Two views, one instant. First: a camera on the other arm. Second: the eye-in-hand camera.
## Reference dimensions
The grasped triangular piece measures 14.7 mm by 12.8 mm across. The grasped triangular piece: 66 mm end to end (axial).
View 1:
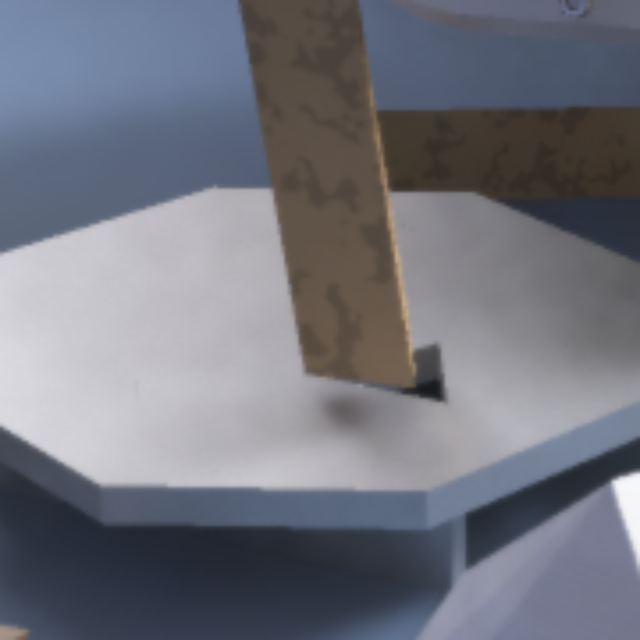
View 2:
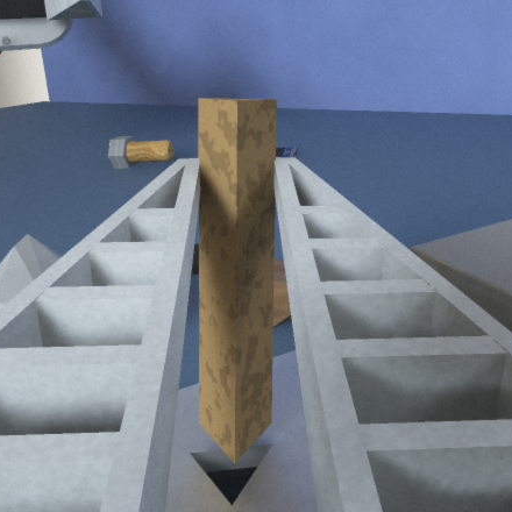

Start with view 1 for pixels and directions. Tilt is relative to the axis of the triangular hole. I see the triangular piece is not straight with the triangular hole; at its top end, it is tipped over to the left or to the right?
It is tipped to the left.
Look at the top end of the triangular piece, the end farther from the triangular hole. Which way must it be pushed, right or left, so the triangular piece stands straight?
Right
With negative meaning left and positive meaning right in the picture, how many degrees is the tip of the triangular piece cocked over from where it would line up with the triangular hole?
7°
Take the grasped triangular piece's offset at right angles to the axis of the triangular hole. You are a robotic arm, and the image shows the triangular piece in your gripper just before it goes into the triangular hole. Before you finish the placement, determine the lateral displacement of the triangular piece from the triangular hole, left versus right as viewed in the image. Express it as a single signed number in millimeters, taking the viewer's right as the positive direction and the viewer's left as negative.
-3.0 mm
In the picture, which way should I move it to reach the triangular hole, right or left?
right
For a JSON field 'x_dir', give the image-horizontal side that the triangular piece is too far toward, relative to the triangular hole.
left
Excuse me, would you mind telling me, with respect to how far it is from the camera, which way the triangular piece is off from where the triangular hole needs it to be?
Too near the camera
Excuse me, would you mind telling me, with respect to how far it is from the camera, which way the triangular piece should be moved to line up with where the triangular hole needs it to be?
Farther from the camera
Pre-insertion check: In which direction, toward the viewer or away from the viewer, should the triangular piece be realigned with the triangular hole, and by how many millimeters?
Away from the viewer, 3.5 mm
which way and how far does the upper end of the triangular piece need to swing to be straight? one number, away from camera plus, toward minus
+2°
